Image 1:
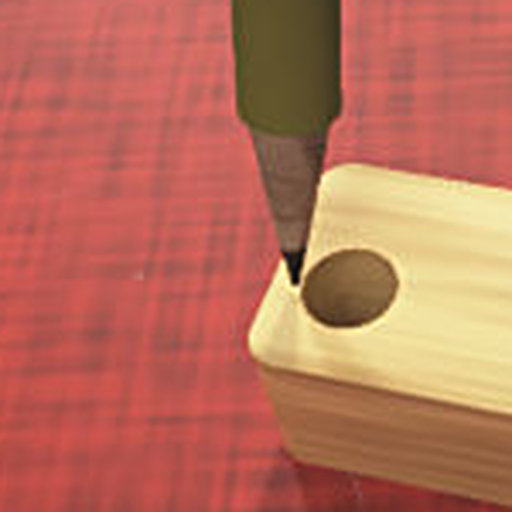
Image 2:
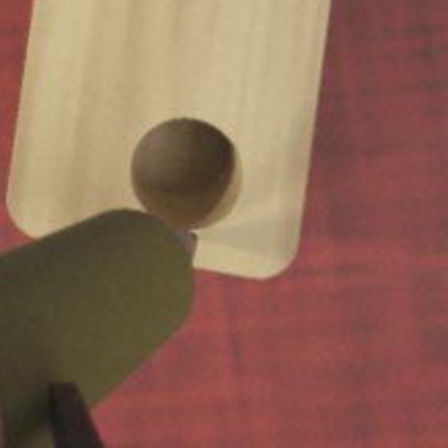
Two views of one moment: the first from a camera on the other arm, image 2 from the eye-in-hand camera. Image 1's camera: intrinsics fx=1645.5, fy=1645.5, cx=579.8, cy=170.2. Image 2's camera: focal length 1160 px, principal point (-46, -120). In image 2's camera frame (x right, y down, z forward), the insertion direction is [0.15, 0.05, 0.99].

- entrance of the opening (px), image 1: (349, 288)
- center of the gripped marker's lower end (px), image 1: (295, 283)
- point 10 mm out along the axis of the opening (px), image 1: (341, 256)
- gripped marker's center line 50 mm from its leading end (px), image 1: (287, 59)
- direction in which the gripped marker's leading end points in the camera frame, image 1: [-0.08, 0.80, 0.59]
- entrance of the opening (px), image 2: (186, 173)
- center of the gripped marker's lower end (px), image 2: (192, 237)
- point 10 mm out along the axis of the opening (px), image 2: (189, 186)
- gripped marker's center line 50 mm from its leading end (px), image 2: (107, 290)
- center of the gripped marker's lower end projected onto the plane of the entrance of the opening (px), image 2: (192, 235)
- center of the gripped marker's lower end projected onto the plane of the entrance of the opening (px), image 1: (296, 288)
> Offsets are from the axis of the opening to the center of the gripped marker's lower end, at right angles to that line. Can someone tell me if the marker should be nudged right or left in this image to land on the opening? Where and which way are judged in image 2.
It should be nudged left.
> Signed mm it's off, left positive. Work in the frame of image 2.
-1 mm
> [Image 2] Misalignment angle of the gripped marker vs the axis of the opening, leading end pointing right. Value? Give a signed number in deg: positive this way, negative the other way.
15
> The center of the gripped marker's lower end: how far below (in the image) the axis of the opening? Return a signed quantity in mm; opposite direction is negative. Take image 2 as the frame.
10
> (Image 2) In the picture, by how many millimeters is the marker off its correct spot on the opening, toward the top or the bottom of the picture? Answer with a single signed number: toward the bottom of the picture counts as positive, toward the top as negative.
+10 mm
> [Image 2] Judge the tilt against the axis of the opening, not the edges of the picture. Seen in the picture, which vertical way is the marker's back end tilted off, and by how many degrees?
Up, 5°
